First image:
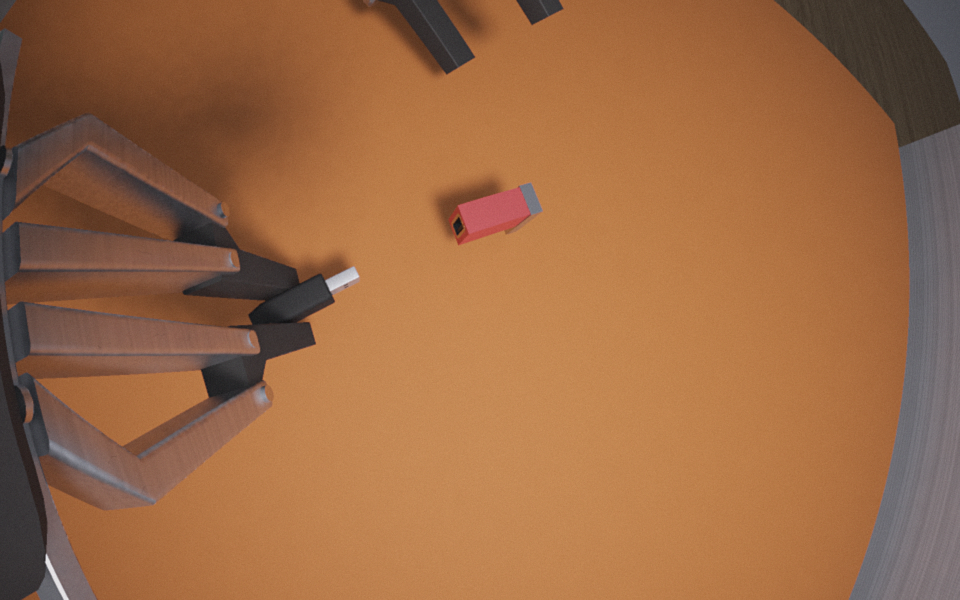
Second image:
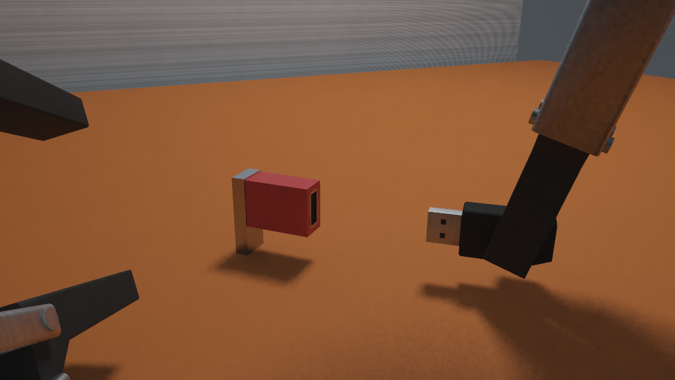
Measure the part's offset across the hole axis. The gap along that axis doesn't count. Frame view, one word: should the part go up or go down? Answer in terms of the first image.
up
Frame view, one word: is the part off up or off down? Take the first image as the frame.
down
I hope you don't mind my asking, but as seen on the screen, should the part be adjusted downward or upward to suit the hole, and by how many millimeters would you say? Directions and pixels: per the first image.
Upward, 4.7 mm
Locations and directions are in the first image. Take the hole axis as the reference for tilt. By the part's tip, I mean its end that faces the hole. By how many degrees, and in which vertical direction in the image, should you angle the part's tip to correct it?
6° down
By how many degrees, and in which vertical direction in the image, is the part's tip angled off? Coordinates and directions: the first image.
6° up
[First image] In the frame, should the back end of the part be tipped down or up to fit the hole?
up
